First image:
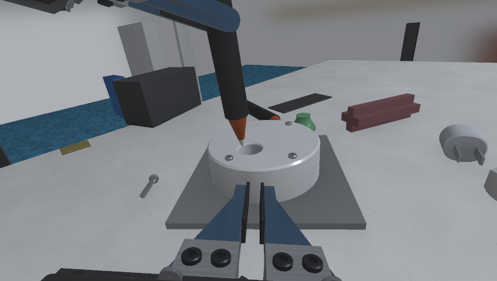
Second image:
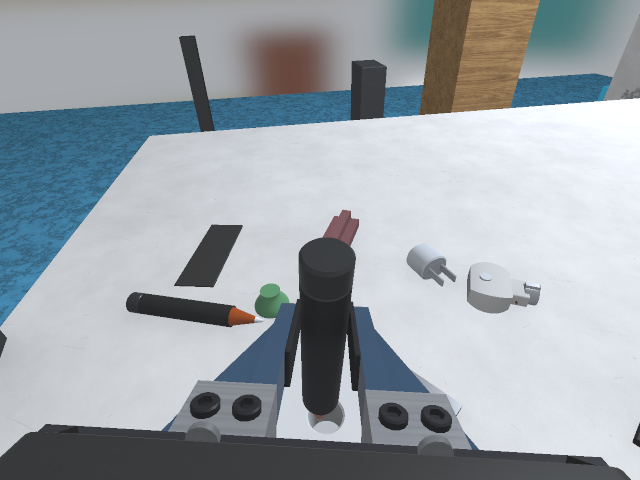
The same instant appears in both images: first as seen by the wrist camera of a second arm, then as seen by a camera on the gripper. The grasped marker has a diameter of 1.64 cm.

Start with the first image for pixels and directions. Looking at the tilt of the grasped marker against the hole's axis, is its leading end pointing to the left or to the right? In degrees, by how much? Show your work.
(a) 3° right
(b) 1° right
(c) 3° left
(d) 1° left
Leading end at (242, 145)
50 mm back along its center line: (230, 78)
If it were straight, that would be at (234, 76)
The difference has a component of 4.0 px to the left
At about 1.59 px/mm, that's 4.0 / 1.59 = 2.5 mm
Its top leans asin(2.5 / 50) = 3° that way, so its leading end points to the right
Answer: a

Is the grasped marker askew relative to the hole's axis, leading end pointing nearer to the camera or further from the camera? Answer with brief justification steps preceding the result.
If it were straight, the grasped marker would be seen about 64° from end-on
It's seen about 58° from end-on
Its top leans 64 - 58 = 6° nearer to the camera, so its leading end points further from the camera
Answer: further
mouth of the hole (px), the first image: (249, 148)
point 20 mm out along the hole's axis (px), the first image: (246, 123)
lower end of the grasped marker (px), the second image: (319, 419)
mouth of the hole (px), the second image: (325, 414)
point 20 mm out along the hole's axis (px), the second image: (324, 392)
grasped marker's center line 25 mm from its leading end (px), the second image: (320, 396)
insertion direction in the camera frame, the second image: [0.03, 0.82, 0.58]
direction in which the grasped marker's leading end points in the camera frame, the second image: [-0.02, 0.76, 0.65]
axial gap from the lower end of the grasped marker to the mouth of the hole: 2.9 mm
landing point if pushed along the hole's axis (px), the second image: (319, 422)
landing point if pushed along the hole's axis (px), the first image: (242, 149)

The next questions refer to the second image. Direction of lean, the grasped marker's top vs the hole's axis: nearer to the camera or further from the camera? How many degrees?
nearer, 6°

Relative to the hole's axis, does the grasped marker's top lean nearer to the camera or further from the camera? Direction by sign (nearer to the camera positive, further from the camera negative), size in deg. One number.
6
